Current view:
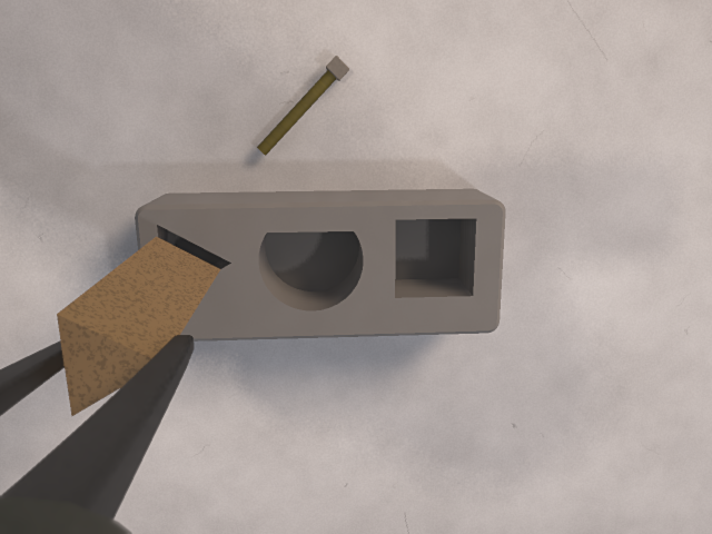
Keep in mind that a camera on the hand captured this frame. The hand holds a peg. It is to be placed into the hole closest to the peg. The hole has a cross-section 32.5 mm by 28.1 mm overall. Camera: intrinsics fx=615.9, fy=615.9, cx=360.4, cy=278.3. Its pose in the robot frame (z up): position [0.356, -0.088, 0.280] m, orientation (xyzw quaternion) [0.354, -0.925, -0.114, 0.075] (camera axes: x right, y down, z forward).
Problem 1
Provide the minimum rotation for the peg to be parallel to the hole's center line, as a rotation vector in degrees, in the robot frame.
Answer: [0, 0, 0]
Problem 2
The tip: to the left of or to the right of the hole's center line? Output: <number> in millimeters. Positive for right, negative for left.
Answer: 1.6
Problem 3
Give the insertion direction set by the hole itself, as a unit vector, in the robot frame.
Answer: [0.00, 0.00, -1.00]
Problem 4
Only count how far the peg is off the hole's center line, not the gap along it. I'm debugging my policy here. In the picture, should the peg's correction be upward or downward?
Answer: Downward
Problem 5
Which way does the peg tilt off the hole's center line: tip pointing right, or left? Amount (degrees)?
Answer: 0.2 deg left
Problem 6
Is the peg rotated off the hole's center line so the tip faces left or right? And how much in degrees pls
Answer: 0.2 deg left
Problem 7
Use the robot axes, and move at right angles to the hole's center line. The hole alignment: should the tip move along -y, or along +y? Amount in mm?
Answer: 2.0 mm +y
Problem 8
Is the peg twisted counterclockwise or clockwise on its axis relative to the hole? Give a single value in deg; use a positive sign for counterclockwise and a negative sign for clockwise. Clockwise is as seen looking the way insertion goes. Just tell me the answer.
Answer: 0.0
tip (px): [179, 270]
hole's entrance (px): [184, 264]
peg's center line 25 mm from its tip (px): [163, 289]
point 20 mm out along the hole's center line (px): [172, 277]
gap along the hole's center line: 15.0 mm
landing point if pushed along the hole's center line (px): [188, 261]
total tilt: 0.3 deg
